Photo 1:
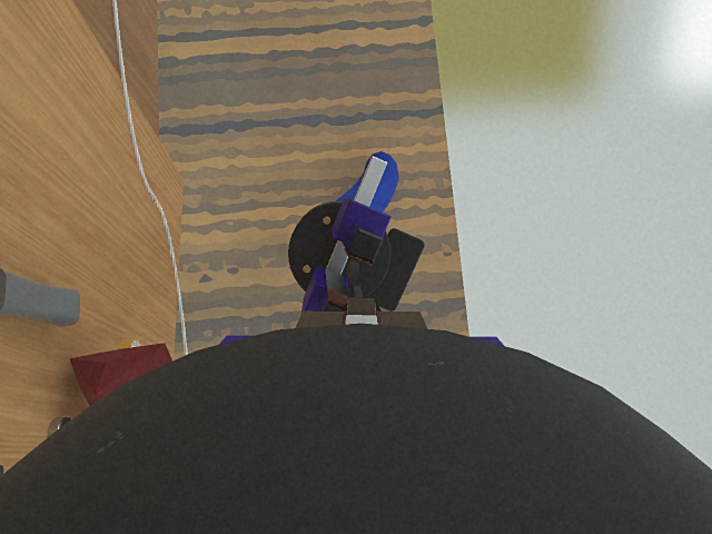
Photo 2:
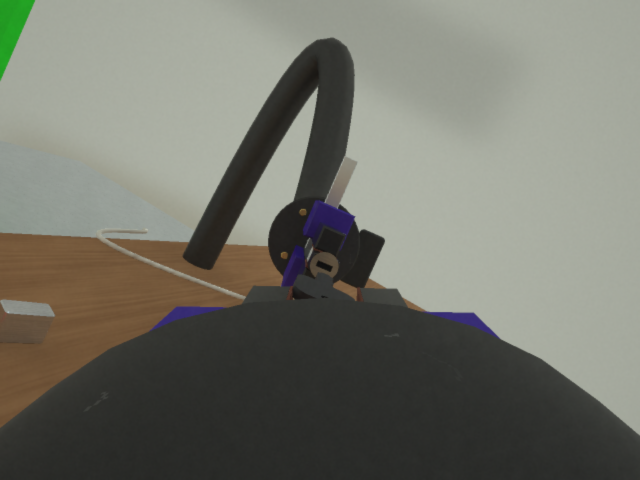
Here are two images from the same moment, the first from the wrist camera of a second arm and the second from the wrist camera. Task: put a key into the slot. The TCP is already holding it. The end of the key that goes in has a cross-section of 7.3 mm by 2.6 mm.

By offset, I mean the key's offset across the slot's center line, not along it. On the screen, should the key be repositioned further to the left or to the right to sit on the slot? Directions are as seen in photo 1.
It should be repositioned further to the right.
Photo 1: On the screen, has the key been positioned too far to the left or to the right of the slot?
It has been positioned too far to the left.
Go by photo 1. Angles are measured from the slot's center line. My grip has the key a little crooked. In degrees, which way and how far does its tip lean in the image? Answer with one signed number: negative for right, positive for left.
-5.0°
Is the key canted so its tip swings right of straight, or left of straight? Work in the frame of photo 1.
Right
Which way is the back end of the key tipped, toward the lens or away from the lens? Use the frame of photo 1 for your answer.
Away from the lens
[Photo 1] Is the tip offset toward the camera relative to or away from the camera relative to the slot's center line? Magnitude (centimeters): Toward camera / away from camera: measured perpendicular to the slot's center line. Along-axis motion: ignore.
away, 0.10 cm
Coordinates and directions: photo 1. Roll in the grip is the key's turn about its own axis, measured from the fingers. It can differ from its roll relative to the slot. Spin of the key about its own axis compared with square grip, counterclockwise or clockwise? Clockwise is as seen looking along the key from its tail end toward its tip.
clockwise
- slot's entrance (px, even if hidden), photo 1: [361, 317]
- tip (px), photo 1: [359, 300]
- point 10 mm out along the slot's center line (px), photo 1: [361, 309]
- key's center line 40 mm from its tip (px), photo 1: [352, 281]
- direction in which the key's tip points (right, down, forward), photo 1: [0.08, 0.14, -0.99]
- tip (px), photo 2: [324, 276]
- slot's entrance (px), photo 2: [324, 266]
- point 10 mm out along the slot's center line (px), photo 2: [325, 269]
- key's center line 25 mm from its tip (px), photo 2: [324, 293]
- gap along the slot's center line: 2.80 cm
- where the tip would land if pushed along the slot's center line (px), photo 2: [321, 266]
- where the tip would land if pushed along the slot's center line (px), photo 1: [358, 320]
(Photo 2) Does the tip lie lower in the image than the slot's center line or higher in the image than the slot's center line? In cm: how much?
lower, 0.03 cm
